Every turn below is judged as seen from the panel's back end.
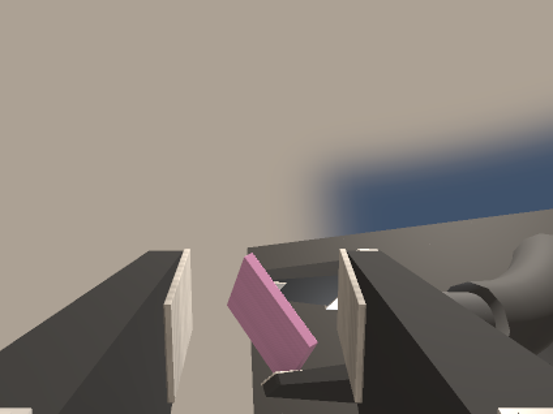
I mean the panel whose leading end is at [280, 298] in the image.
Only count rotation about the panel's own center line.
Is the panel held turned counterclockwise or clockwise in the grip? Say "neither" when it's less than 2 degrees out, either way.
clockwise

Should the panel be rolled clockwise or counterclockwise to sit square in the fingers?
counterclockwise

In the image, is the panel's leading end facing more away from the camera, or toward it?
toward
